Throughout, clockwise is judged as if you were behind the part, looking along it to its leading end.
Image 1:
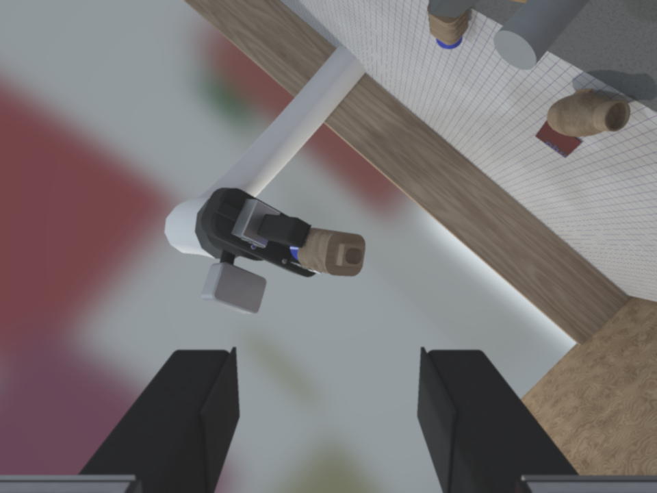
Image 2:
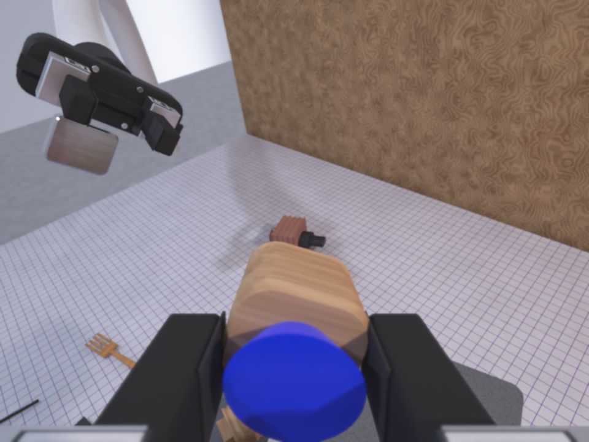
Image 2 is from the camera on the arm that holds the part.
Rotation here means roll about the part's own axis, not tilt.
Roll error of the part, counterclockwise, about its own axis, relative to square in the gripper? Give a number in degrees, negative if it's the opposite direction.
-17

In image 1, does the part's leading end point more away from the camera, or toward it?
Toward
